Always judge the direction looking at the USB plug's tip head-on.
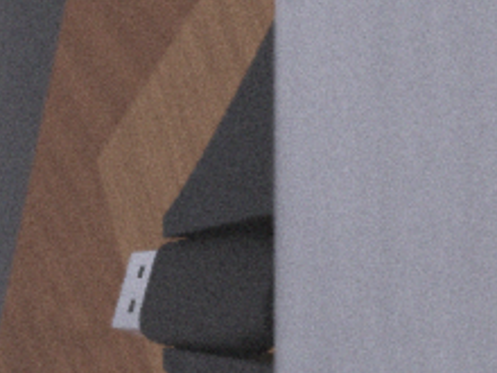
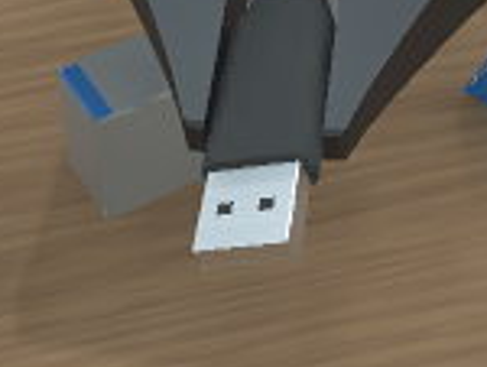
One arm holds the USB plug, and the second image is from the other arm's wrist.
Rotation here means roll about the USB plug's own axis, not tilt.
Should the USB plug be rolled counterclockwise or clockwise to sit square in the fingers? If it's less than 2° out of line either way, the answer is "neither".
Clockwise

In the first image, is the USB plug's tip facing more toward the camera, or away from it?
Away
